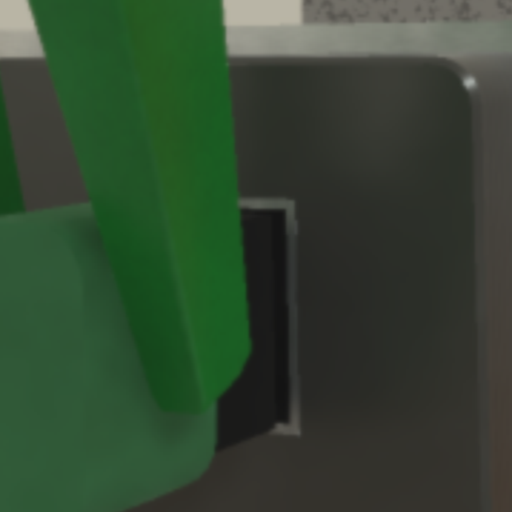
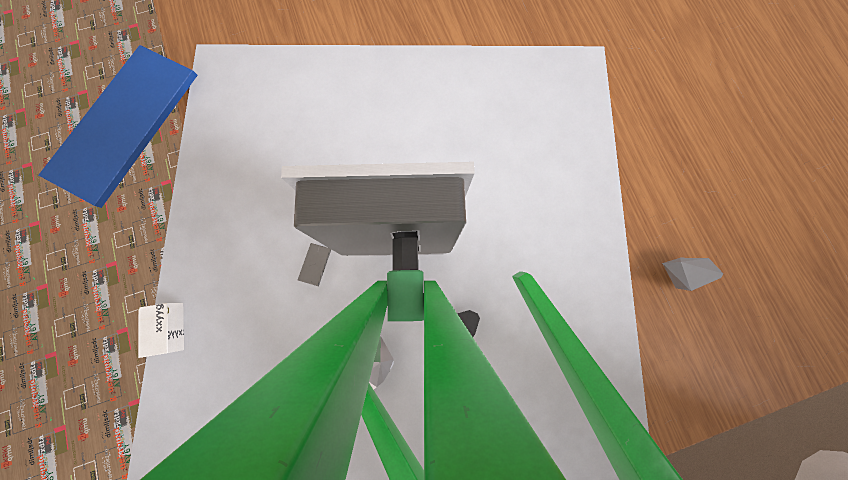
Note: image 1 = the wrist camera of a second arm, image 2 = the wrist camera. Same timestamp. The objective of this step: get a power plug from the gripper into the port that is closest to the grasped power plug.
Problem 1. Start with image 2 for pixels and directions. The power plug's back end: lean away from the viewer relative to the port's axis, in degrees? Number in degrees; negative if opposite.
0.0
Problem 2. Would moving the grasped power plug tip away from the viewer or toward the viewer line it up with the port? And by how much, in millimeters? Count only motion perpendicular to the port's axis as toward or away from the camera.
0 mm
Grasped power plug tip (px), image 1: x=224, y=317
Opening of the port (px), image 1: x=237, y=313
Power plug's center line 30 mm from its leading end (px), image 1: x=15, y=376
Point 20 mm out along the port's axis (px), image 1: x=108, y=349
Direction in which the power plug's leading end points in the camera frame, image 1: [0.49, 0.02, 0.87]
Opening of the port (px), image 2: x=405, y=236
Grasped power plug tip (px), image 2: x=405, y=241
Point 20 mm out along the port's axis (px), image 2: x=406, y=285
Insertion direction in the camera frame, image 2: [-0.02, -0.98, 0.19]
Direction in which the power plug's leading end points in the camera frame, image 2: [-0.02, -0.98, 0.19]
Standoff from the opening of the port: 2 mm
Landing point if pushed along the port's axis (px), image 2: x=405, y=236
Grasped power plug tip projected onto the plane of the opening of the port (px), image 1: x=237, y=314
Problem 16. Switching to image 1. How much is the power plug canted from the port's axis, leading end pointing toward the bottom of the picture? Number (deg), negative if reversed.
0.0
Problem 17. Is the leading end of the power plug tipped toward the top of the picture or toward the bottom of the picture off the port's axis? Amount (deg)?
0.0°
